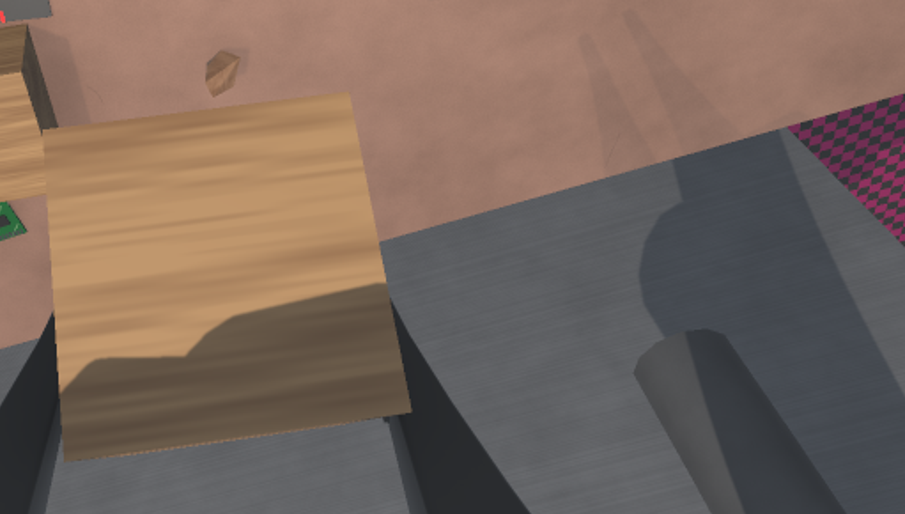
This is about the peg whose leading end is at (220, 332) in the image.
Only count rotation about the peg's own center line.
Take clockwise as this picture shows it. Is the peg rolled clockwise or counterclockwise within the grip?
Counterclockwise
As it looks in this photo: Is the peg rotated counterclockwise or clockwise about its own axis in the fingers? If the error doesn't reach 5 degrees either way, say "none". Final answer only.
Counterclockwise
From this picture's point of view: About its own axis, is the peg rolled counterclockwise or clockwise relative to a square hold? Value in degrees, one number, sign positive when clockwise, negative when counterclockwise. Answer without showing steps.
-7
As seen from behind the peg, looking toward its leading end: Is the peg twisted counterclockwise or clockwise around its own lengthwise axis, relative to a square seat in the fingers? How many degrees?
Counterclockwise, 7 degrees
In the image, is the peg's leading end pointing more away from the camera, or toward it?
Away
